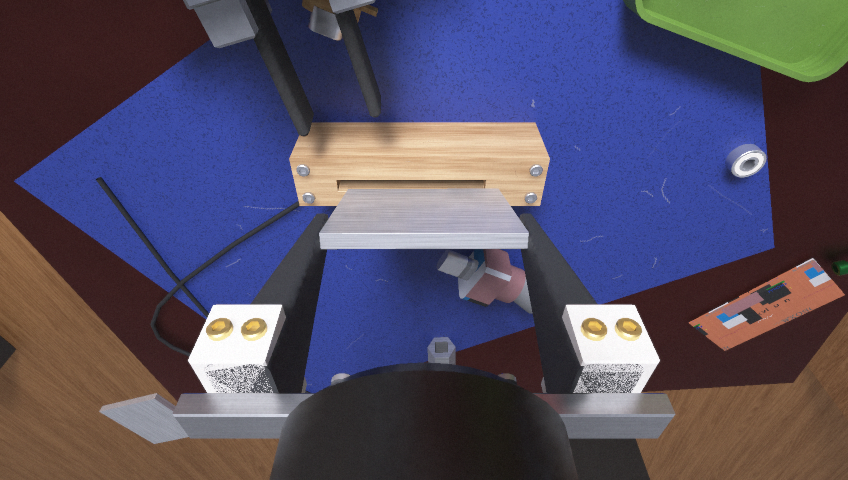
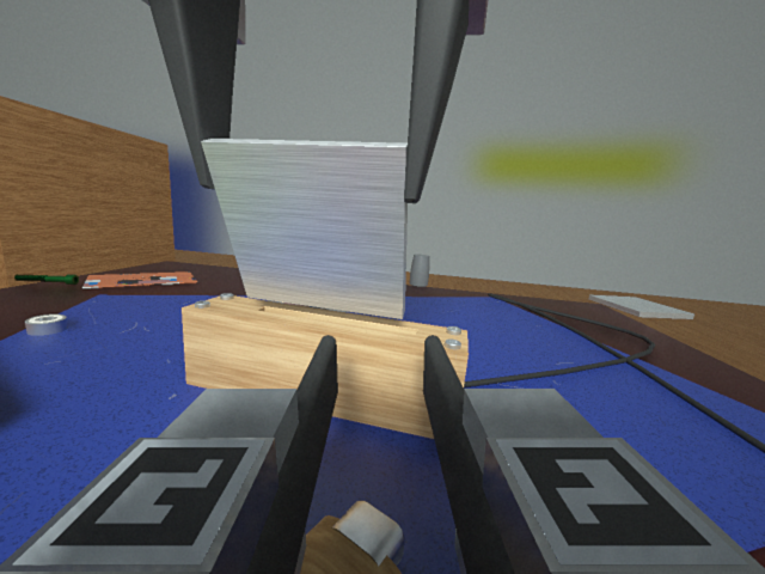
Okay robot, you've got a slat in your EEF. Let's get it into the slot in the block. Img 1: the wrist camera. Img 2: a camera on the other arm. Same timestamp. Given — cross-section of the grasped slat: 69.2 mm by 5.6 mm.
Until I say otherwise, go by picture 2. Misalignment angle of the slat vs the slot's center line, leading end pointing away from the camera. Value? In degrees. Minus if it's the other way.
+20
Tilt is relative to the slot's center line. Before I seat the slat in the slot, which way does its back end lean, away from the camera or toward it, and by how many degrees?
Toward the camera, by 20 degrees.
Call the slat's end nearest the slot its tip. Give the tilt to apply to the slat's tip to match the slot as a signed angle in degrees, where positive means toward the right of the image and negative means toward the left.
-8°
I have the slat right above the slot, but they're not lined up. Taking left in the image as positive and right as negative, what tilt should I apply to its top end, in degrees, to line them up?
-8°
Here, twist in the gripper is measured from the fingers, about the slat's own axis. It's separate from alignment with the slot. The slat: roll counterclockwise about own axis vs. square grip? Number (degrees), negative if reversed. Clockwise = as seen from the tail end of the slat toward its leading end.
0
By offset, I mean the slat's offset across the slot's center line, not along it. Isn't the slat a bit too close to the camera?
No
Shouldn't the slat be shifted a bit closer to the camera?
Yes
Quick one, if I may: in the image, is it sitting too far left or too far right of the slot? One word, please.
left
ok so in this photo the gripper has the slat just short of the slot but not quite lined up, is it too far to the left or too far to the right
too far to the left
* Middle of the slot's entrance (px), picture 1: [411, 186]
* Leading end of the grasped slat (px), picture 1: [423, 194]
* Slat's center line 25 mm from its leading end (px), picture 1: [423, 209]
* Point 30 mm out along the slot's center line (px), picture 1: [409, 226]
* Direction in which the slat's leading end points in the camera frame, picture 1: [-0.01, -0.34, 0.94]
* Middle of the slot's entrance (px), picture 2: [334, 319]
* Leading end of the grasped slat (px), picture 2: [323, 304]
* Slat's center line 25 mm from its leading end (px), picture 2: [315, 250]
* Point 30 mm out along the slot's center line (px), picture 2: [337, 248]
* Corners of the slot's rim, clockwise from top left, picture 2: [256, 309], [264, 306], [417, 329], [415, 334]
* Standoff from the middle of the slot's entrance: 6 mm
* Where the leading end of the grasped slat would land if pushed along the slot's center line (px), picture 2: [322, 317]
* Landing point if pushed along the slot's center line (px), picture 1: [423, 187]
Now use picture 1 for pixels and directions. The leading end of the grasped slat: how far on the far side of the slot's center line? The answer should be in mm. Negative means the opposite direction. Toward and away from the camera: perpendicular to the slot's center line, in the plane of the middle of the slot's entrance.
+1
